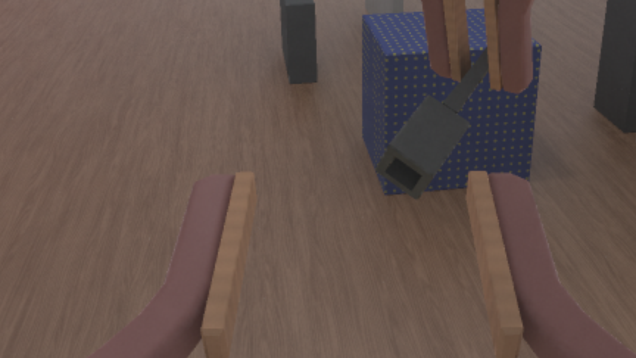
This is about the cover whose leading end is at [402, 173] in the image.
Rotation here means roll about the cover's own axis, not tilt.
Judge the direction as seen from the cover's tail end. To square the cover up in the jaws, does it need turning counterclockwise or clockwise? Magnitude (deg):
29.6° clockwise
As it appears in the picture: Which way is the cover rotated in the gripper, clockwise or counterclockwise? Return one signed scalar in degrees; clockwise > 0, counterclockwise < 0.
29.6
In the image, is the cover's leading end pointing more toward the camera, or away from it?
Toward
